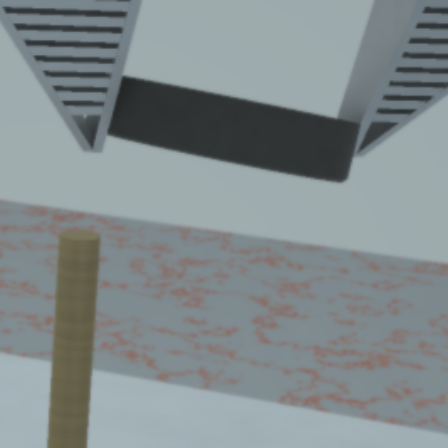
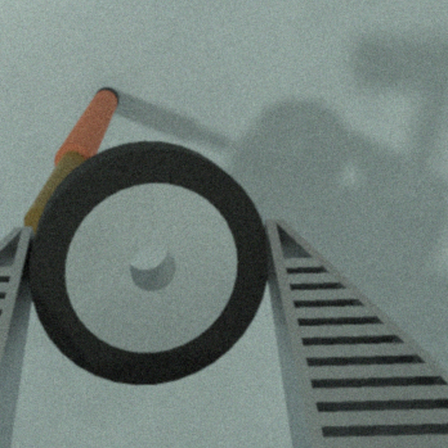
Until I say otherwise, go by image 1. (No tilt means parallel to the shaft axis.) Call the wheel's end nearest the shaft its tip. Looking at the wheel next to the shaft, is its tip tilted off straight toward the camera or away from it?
Its tip is tilted off toward the camera.

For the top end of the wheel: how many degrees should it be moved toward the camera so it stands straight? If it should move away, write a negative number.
+8°

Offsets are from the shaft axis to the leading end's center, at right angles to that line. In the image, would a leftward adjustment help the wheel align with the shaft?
Yes

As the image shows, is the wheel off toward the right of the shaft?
Yes

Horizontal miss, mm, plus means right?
26 mm

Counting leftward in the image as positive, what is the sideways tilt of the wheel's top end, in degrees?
-8°

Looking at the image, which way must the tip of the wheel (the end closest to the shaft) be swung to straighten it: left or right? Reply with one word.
right

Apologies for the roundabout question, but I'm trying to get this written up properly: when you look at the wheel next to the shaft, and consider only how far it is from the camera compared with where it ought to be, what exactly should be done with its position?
Move it closer to the camera

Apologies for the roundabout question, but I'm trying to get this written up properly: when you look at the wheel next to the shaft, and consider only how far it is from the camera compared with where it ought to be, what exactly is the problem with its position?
It's too far from the camera

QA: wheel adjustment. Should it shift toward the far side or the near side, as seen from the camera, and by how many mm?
Near side, 7 mm
